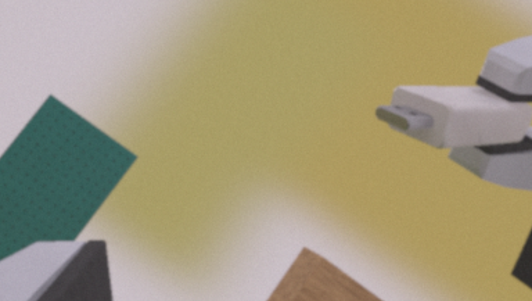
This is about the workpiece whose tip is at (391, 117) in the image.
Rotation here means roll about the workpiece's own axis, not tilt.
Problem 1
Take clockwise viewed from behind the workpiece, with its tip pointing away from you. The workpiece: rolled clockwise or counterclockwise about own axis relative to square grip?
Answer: clockwise
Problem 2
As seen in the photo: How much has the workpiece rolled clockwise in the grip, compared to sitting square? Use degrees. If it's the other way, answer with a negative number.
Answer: -8
